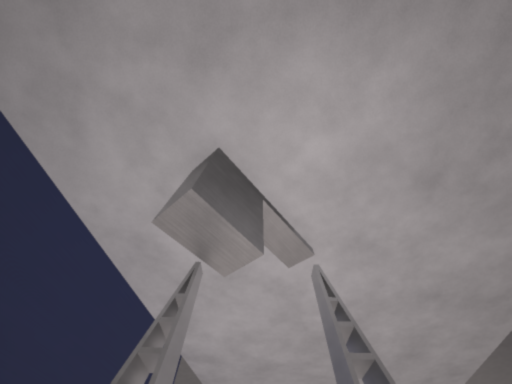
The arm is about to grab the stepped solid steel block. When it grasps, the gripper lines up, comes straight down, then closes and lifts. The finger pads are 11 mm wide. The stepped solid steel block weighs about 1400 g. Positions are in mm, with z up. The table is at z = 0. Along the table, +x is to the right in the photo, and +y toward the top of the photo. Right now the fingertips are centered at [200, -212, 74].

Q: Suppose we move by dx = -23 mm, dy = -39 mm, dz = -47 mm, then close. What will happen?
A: The fingers miss it, and close on air.

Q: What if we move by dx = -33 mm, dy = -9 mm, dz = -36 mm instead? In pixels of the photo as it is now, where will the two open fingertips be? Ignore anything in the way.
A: [174, 238] and [260, 240]

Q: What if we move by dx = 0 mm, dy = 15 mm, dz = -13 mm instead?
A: [203, 236] and [311, 238]

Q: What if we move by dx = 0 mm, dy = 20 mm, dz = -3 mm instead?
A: [198, 241] and [315, 243]
